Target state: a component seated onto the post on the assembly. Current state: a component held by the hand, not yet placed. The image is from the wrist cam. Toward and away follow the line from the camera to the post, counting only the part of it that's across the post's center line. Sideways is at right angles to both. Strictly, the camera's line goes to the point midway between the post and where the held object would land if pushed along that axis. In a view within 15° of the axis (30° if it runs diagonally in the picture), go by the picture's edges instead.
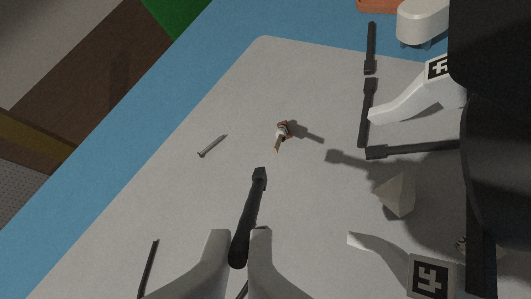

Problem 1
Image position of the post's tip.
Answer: (275, 151)
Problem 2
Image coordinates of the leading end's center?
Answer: (261, 174)
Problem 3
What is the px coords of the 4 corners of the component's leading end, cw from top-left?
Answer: (254, 167), (264, 166), (267, 180), (257, 182)
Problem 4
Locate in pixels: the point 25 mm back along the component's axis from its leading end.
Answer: (256, 189)
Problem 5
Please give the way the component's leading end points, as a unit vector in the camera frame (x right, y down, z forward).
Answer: [0.09, -0.25, 0.96]
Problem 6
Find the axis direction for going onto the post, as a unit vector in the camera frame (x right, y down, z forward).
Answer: [0.16, -0.30, 0.94]
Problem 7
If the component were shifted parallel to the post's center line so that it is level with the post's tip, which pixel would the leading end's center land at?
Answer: (267, 159)
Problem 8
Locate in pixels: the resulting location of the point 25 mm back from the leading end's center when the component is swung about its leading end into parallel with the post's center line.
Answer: (253, 192)
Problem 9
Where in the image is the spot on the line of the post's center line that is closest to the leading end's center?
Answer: (270, 164)
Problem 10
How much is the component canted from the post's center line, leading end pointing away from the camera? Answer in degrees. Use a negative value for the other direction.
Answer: 5
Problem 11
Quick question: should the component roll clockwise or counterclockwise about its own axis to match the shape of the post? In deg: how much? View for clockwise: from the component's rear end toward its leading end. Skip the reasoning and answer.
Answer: 11° counterclockwise
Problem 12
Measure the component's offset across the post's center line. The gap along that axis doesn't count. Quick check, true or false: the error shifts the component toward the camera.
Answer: False
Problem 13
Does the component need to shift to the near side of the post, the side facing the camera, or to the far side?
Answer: near
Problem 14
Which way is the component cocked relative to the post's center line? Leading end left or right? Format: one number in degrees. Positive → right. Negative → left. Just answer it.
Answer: -3
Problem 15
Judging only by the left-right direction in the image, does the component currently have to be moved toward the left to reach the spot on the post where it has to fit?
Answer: No
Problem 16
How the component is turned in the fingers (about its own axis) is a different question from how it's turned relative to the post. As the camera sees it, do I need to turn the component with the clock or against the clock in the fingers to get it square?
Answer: with
